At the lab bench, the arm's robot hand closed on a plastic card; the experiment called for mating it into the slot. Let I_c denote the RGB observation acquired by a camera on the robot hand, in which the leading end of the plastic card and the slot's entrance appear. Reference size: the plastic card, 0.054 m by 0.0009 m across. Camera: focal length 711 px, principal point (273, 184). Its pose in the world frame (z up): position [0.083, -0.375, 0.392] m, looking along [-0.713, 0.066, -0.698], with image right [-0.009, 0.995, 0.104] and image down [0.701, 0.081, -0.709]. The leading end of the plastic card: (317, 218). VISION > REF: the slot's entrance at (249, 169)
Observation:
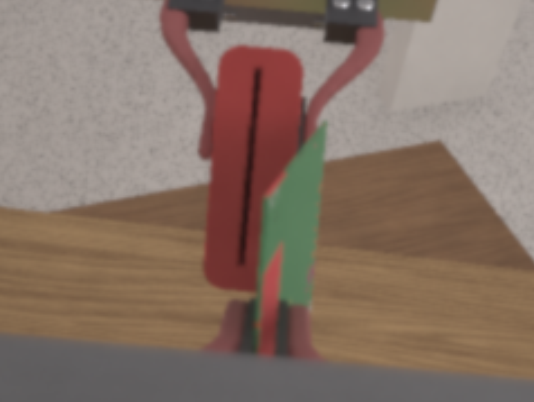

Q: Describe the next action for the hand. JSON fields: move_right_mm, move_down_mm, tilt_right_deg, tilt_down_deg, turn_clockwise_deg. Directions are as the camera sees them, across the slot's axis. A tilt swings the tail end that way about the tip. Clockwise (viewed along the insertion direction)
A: {"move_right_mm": -18.7, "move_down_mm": -12.9, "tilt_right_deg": 8, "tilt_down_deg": -3, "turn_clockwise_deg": 1}

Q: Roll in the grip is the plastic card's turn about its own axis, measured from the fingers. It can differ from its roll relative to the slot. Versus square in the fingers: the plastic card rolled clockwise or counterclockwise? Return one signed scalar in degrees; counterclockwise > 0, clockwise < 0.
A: 0

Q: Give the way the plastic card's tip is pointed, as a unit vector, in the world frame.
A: [-0.84, 0.22, -0.50]

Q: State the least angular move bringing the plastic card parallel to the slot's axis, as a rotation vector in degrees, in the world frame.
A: [-5, -3, 6]

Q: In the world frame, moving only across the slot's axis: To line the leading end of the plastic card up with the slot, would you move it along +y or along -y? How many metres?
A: 0.0197 m -y

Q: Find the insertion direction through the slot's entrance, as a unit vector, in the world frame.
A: [-0.82, 0.08, -0.56]

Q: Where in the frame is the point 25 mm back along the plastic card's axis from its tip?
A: (305, 246)

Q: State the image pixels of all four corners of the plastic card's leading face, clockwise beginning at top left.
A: (323, 125), (327, 125), (311, 306), (307, 306)

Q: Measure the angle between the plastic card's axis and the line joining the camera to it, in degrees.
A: 17

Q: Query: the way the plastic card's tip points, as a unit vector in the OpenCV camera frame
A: [0.17, -0.22, 0.96]

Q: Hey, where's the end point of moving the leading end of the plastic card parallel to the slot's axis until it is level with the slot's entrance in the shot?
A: (316, 215)

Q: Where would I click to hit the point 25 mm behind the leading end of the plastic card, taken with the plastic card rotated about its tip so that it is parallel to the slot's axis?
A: (320, 241)

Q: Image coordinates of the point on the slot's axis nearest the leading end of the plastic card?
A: (248, 171)
